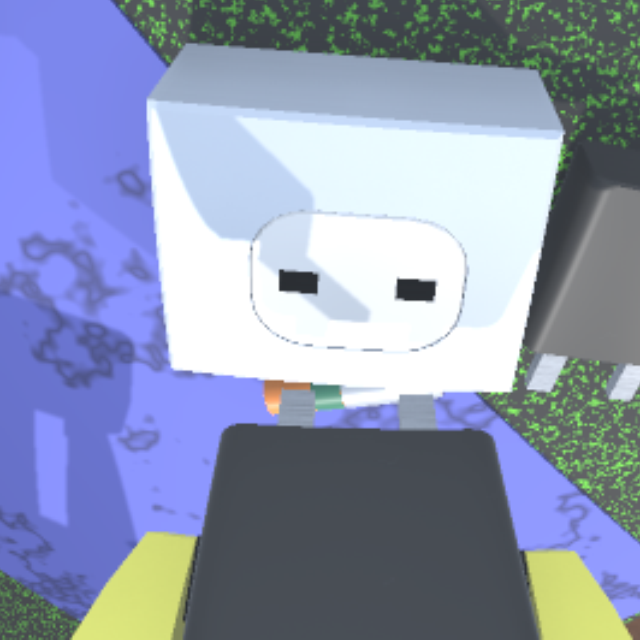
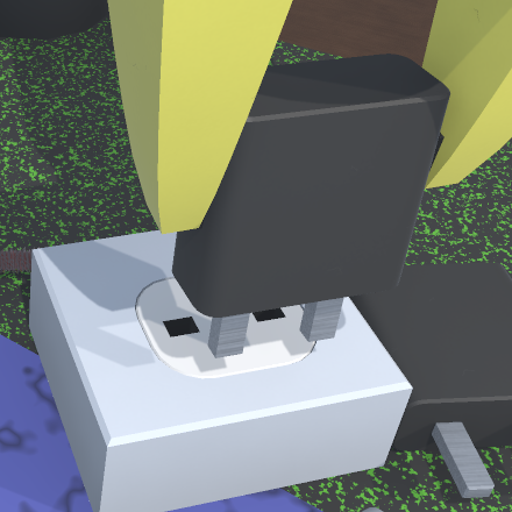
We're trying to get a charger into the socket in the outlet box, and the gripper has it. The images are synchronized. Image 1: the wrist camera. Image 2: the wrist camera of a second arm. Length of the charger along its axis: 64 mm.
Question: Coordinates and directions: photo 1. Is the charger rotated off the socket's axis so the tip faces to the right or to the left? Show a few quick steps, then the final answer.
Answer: Tip at [356, 398]
50 mm back along its center line: [360, 615]
If it were straight, that would be at [348, 630]
The difference has a component of 11.2 px to the right
At about 7.09 px/mm, that's 11.2 / 7.09 = 1.6 mm
Its back end leans asin(1.6 / 50) = 2° that way, so its tip points to the left
Answer: left

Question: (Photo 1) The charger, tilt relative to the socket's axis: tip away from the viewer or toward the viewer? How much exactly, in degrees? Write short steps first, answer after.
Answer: If it were straight, the charger would be seen about 46° from end-on
It's seen about 40° from end-on
Its back end leans 46 - 40 = 6° toward the viewer, so its tip points away from the viewer
Answer: away, 6°

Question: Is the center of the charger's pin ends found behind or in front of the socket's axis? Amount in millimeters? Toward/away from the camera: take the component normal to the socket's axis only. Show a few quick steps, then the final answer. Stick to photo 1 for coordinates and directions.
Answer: Photo 1: tip at [356, 398], socket at [357, 286]
Photo 2: tip at [271, 343], socket at [224, 319]
Let g be the gap along the axis, d the offset away from photo 1's camera, and s the offset to the right in photo 1
s ≈ 1.1 mm
In photo 1 it looks 21.6 mm out along the axis: 0.61 g + 0.79 d = 21.6
In photo 2 it looks -2.8 mm out along the axis: 0.71 g - 0.6 d + 0.37 s = -2.8
Solving: g = 11.2 mm, d = 18.7 mm
Answer: behind, 18.7 mm

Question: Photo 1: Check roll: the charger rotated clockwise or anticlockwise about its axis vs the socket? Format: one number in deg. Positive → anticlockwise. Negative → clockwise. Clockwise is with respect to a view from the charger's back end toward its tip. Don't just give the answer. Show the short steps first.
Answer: Across its tip, its midline runs from [282, 395] to [431, 399]
Matched to the socket, that would run from [282, 394] to [431, 400]
So it's rolled about 1° anticlockwise
Answer: 1

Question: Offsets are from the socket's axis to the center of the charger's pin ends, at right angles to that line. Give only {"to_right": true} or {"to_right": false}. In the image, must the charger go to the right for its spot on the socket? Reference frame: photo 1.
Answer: {"to_right": false}

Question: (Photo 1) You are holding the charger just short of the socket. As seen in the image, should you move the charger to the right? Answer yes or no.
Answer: No
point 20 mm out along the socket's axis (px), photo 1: [352, 358]
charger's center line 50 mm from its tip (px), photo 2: [310, 147]
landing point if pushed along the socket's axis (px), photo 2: [262, 378]
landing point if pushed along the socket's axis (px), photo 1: [358, 358]

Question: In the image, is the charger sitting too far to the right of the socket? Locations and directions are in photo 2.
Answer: Yes

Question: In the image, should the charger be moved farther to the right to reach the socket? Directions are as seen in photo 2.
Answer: No

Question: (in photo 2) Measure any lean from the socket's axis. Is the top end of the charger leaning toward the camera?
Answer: No

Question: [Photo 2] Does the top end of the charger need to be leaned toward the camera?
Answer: Yes
